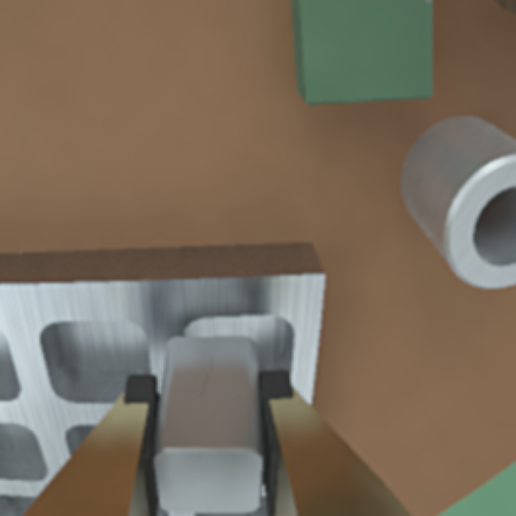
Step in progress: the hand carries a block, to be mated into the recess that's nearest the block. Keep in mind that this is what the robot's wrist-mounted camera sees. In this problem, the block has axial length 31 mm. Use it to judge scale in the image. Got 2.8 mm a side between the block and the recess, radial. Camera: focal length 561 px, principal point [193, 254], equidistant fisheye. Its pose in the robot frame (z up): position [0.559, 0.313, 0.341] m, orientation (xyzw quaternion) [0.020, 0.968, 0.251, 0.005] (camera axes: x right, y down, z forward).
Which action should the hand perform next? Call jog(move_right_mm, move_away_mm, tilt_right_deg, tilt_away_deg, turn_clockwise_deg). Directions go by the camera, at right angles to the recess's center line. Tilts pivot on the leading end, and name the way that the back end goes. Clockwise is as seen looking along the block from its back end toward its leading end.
jog(6.0, 1.7, 2, 0, 0)
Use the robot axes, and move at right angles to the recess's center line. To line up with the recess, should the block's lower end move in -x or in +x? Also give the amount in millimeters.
-x, 6.0 mm
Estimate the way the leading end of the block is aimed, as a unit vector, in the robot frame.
[-0.04, 0.00, -1.00]
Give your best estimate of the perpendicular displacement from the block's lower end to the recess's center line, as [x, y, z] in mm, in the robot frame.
[-6.0, 1.5, 0.0]
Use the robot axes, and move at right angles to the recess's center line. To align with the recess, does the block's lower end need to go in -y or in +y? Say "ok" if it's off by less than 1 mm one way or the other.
+y
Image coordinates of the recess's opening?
[238, 361]
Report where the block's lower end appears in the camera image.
[211, 369]
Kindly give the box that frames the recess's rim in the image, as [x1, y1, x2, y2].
[180, 314, 296, 402]
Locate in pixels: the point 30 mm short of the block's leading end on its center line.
[208, 481]
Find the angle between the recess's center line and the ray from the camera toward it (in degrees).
40°
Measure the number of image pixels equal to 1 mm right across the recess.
4.5
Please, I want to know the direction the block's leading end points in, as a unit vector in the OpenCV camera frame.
[0.04, -0.49, 0.87]
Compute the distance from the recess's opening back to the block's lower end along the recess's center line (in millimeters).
4.1 mm
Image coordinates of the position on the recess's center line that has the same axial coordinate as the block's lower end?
[239, 373]
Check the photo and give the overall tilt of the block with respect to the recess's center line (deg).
2°
